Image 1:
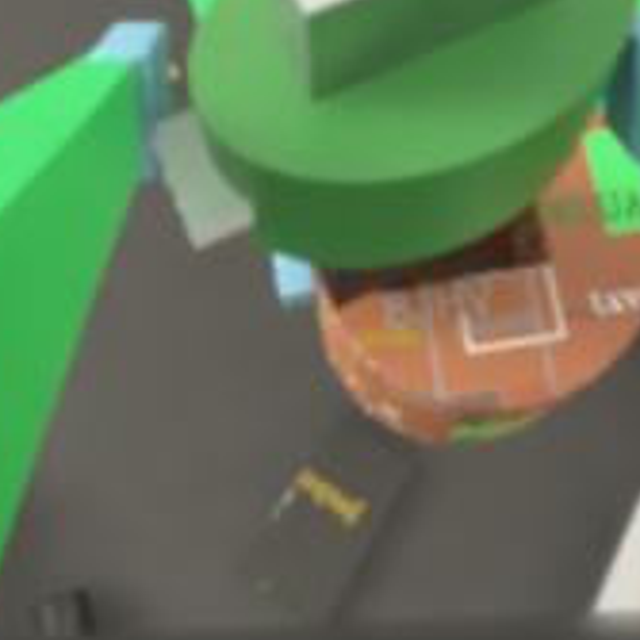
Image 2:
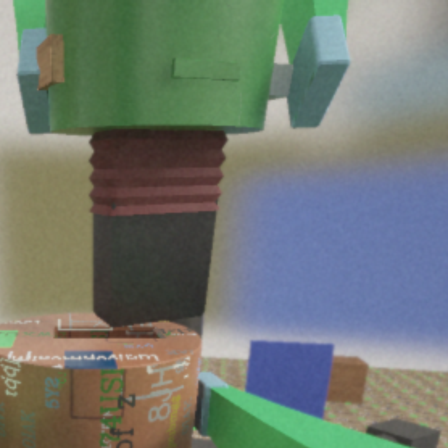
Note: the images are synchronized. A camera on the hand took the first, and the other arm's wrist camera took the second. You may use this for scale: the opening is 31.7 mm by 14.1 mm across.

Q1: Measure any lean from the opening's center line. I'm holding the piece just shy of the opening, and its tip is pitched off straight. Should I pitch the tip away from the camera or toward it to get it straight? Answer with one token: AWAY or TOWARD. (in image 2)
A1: TOWARD

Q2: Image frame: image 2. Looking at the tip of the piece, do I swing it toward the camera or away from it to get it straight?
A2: Toward

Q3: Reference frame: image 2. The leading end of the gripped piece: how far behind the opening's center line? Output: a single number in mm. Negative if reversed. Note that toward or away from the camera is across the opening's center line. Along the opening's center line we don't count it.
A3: 1.6

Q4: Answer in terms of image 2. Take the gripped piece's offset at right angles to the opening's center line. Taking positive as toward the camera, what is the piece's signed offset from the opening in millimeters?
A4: -1.6 mm

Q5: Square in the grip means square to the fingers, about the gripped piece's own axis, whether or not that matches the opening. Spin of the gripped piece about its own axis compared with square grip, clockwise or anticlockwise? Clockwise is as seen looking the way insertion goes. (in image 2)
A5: anticlockwise

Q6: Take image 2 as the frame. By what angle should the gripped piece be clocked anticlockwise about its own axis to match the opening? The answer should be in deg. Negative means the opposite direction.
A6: -18

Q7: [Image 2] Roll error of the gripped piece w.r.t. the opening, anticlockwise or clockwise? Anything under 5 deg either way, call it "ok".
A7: anticlockwise

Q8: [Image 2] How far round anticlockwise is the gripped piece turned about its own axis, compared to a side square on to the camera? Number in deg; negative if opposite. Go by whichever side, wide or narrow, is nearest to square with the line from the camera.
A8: 29
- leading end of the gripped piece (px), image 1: [395, 241]
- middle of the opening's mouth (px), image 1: [459, 240]
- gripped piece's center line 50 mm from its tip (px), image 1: [409, 117]
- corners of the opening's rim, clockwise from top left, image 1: [370, 216], [533, 192], [549, 264], [382, 290]
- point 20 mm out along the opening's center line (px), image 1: [470, 210]
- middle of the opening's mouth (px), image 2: [107, 332]
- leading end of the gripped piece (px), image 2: [148, 315]
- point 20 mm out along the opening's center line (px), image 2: [109, 266]
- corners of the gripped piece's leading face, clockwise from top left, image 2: [95, 315], [178, 305], [201, 316], [112, 327]
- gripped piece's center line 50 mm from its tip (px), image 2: [159, 129]
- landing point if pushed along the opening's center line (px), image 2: [147, 332]
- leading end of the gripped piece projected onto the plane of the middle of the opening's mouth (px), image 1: [394, 249]

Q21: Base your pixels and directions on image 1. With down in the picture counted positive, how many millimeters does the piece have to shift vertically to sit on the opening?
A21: -1.7 mm
